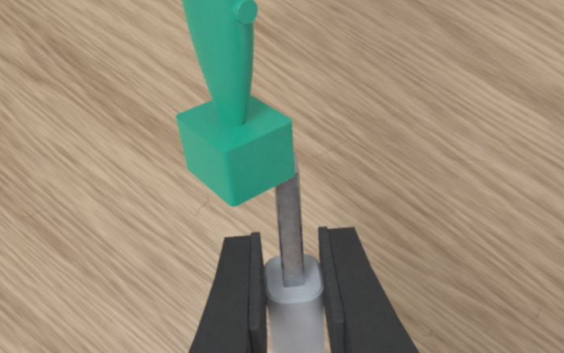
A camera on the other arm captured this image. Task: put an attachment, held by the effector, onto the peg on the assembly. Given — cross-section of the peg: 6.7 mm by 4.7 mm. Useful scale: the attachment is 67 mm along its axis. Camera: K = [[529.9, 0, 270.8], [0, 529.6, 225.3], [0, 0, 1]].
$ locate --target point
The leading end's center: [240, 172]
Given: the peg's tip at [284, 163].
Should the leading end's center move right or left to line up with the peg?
right
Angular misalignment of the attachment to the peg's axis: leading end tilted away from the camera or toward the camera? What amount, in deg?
0°
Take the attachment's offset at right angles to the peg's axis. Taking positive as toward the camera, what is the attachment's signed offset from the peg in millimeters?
+3.0 mm
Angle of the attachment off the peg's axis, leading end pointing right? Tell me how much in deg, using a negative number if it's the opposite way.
0
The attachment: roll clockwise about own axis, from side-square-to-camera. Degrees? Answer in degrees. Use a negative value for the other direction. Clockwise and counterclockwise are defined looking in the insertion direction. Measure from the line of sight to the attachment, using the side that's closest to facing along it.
-29
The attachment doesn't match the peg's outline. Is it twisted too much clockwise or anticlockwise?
anticlockwise
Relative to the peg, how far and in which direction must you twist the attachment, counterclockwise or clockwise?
Twist it 33° clockwise.
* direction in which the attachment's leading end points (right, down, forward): [0.08, 0.75, 0.66]
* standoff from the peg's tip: 1.1 mm
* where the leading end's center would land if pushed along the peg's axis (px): [240, 177]
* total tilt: 0°
